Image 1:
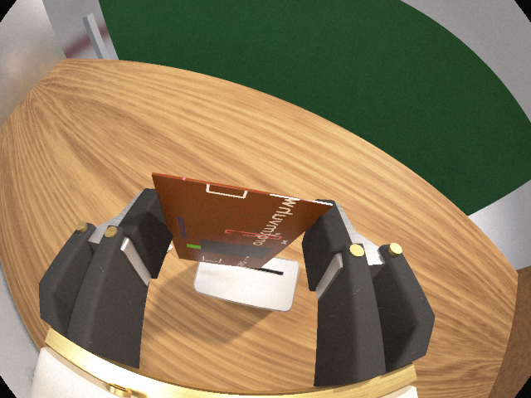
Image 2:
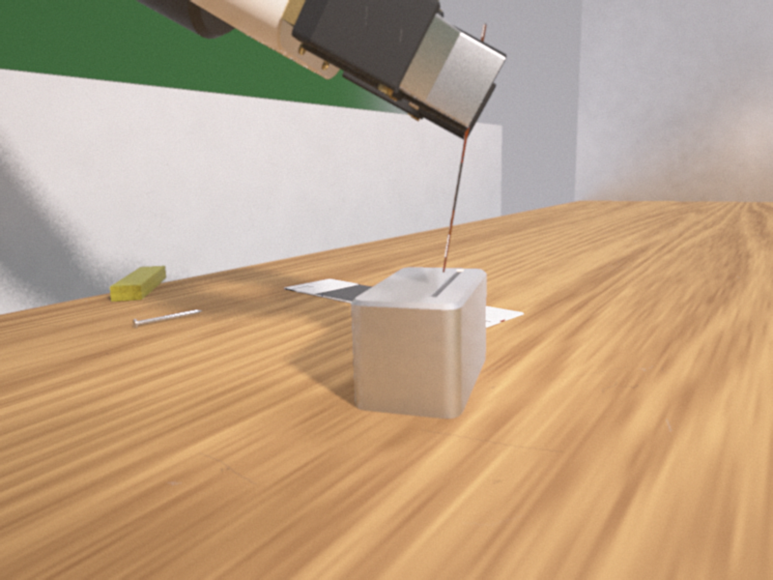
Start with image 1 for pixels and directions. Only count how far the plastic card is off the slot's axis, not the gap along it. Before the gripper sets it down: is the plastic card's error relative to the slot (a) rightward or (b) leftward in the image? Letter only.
b
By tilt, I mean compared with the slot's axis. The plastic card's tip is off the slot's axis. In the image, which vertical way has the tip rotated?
Down
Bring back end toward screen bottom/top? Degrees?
Toward screen bottom, 9°
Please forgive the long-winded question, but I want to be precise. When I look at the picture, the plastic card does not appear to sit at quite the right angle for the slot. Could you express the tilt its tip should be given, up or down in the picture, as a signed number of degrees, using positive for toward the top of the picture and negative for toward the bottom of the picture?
+9°
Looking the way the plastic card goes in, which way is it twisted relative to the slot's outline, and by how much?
Counterclockwise, 9°
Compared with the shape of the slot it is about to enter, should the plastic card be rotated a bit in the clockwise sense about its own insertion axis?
Yes
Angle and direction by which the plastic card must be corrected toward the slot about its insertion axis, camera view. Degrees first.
9° clockwise
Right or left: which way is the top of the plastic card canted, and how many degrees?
Right, 13 degrees
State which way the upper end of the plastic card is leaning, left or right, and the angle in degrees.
Right, 13 degrees
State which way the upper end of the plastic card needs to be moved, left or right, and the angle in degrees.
Left, 13 degrees
